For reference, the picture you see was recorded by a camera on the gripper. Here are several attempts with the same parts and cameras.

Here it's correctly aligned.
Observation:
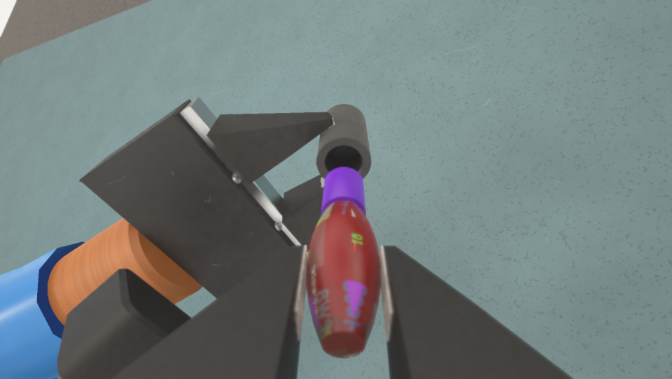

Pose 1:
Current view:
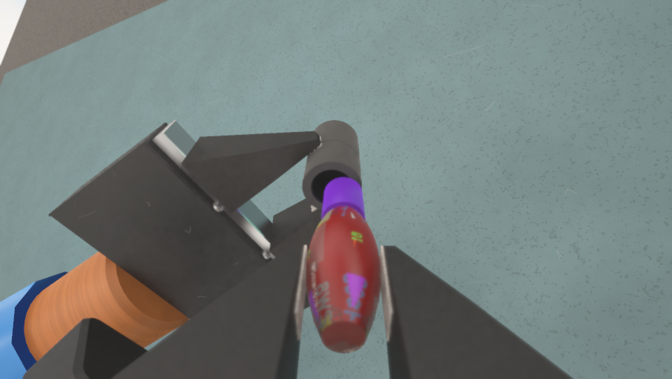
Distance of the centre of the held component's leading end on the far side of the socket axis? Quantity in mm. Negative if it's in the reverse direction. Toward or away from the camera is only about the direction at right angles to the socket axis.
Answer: 2
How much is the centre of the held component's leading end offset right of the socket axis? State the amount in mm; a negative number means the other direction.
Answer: 5
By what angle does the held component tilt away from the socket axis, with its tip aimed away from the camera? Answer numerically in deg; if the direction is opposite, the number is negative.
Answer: 6
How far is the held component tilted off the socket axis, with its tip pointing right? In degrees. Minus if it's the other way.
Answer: 0

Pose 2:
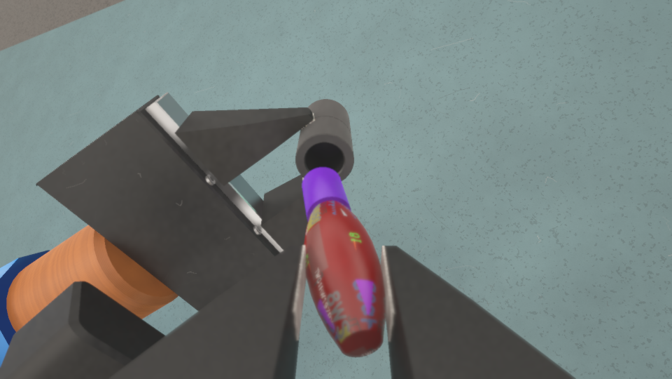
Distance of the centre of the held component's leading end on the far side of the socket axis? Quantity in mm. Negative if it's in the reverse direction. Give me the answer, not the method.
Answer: 5
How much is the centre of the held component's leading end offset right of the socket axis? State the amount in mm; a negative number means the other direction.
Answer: -1
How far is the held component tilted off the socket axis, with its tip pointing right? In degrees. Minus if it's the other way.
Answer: -9

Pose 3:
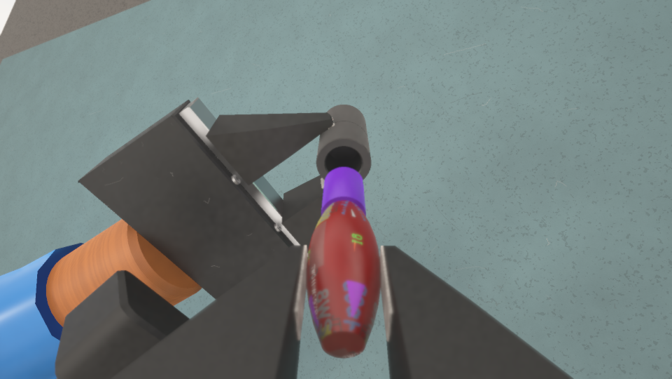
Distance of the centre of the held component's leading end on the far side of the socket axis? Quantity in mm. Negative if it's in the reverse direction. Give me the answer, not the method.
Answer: 0
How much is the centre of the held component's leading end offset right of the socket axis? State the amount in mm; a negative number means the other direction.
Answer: 0
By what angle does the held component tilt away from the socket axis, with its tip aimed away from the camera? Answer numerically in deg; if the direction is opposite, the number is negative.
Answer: 0
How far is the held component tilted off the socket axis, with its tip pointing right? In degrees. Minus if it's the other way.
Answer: 0

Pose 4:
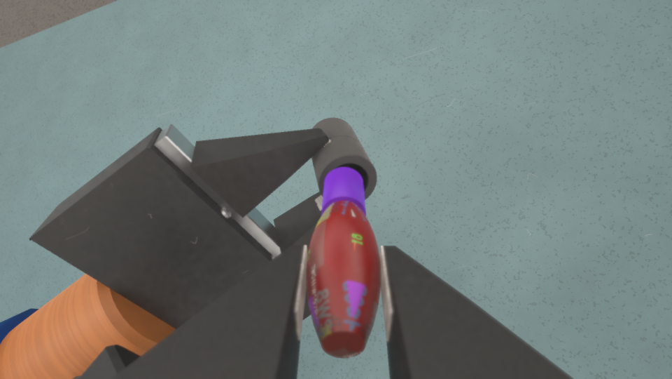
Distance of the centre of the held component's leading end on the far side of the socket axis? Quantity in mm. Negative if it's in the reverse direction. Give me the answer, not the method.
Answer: -1
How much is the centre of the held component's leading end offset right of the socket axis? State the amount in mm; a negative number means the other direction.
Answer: -2
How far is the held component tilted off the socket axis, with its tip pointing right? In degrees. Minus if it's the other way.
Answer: 10

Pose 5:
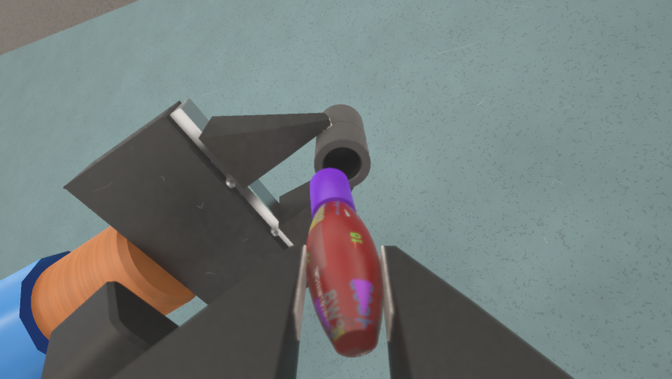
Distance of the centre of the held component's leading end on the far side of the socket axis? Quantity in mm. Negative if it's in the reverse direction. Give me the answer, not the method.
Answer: 2
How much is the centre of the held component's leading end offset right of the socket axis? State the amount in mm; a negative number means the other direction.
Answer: -6
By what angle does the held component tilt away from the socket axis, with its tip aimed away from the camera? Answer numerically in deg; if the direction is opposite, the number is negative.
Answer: 0
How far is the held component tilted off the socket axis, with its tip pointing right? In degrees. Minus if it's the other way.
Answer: -5

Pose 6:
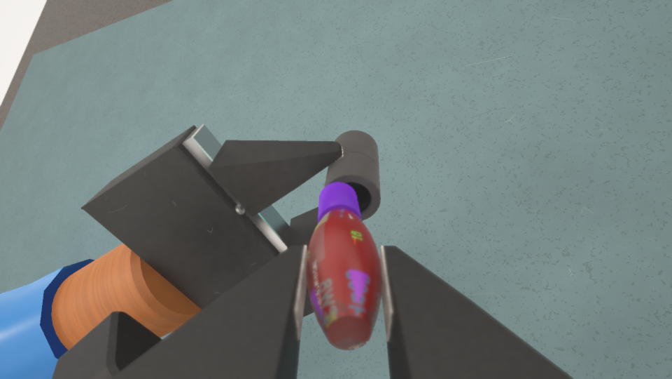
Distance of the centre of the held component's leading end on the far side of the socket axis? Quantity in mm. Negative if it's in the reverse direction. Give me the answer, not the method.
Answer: -1
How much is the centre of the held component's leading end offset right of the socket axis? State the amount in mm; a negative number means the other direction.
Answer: -6
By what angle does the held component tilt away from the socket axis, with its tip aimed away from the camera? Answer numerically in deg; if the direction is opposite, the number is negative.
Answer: 10
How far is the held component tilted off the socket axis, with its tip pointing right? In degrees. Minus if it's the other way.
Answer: -5

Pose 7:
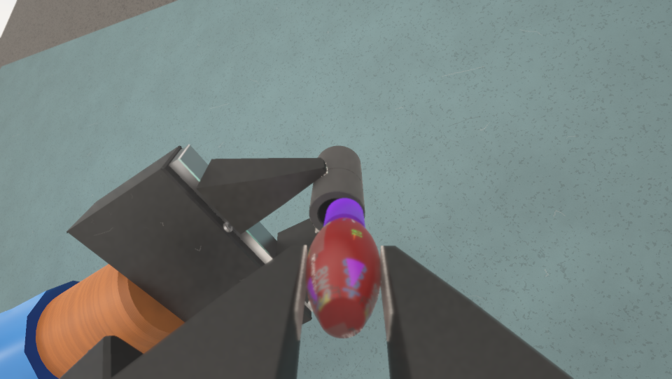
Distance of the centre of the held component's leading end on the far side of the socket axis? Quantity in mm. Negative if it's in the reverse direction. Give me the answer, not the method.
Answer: -3
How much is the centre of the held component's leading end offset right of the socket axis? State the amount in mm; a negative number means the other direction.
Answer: 3
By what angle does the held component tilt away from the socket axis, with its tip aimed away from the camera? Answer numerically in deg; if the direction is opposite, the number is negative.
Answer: 18
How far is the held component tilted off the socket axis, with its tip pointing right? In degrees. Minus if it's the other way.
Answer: 1
